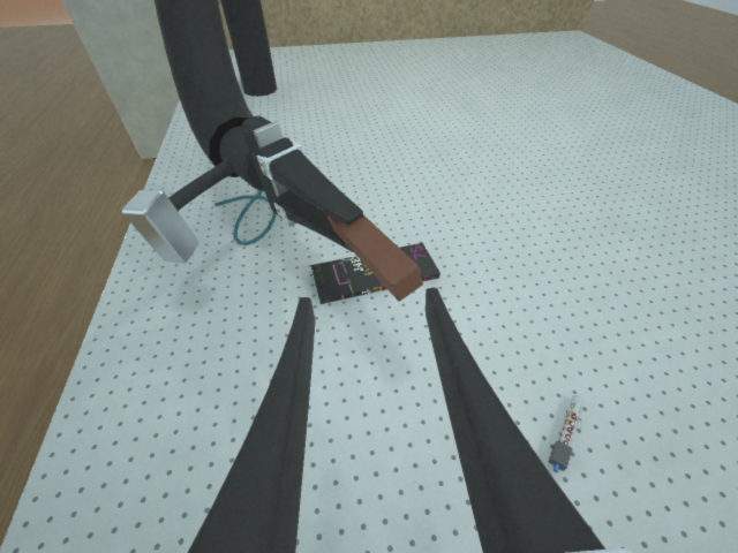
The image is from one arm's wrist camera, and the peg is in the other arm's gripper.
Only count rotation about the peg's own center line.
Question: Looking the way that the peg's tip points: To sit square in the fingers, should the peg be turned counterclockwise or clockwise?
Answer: counterclockwise
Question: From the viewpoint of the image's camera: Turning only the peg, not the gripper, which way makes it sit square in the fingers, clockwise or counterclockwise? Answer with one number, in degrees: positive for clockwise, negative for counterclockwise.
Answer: 10.5
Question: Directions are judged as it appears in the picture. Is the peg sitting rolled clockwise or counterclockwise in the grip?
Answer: counterclockwise
